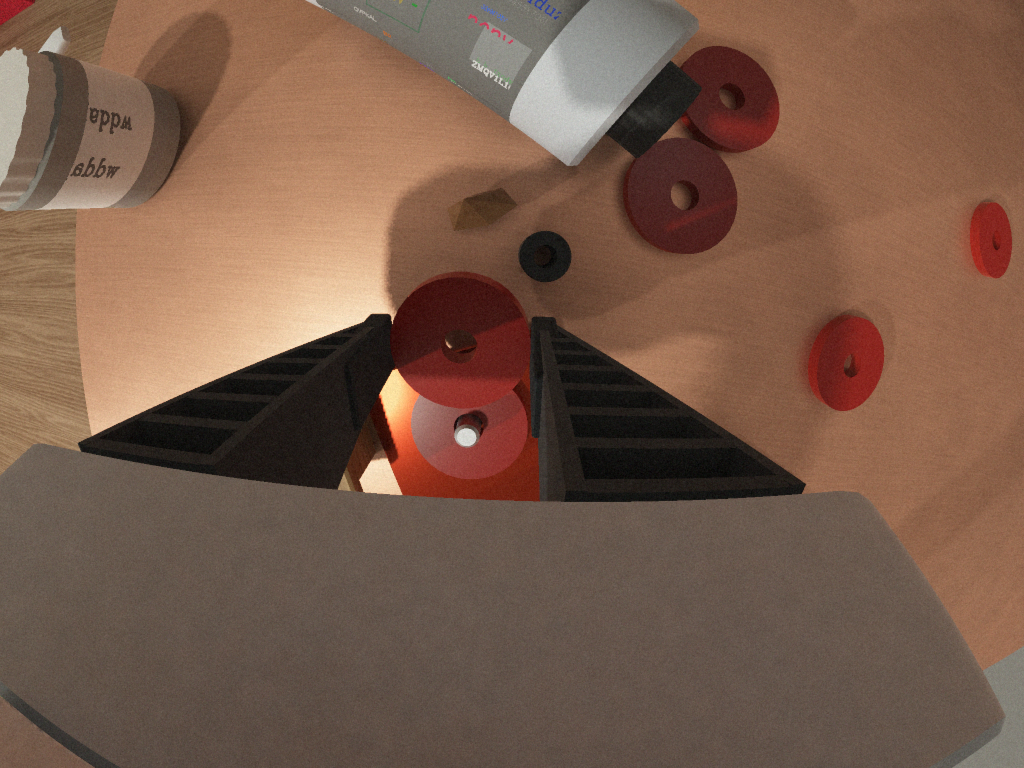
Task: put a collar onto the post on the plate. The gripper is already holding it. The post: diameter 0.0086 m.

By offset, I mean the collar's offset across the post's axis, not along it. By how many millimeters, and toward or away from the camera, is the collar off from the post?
33 mm toward the camera.
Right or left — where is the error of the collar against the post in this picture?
Left
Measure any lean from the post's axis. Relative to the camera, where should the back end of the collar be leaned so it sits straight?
Toward the camera
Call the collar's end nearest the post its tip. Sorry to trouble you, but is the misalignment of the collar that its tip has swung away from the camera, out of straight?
No
